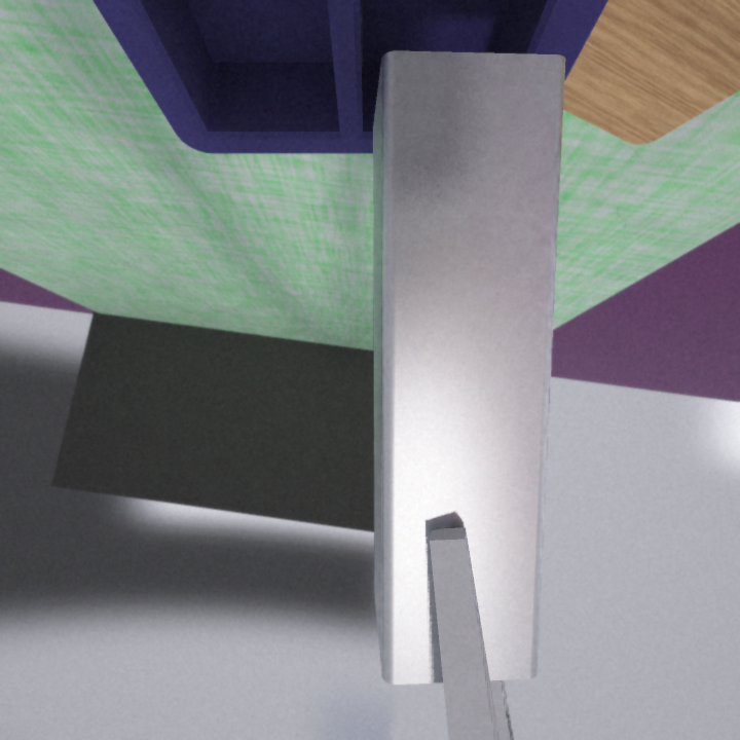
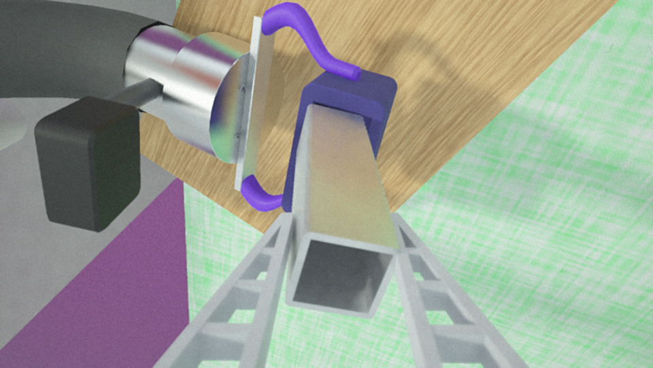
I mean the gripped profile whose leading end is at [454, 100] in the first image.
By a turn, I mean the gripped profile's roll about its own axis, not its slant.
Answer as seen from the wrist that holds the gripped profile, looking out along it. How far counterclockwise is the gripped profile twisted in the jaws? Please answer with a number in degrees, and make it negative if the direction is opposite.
-16
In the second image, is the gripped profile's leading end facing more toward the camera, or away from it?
Away
